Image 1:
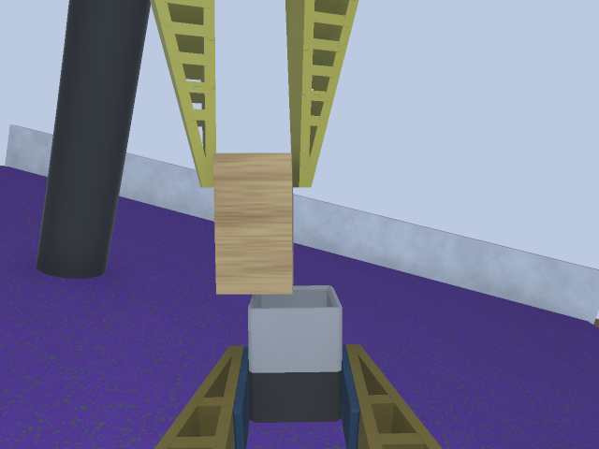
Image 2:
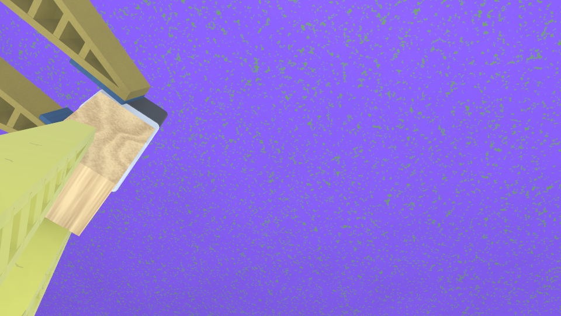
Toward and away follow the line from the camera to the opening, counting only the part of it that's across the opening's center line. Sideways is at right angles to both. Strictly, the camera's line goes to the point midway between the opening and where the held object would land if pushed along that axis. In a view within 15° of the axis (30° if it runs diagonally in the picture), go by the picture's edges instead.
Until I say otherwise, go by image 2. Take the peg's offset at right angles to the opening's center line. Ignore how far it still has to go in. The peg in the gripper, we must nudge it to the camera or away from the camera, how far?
Away from the camera, 11.8 mm.
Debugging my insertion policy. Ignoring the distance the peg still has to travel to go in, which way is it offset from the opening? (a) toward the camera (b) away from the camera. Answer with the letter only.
a
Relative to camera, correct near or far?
Far
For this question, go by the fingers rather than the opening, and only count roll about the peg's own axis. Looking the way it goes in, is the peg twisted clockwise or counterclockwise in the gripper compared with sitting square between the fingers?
It's twisted clockwise in the gripper.
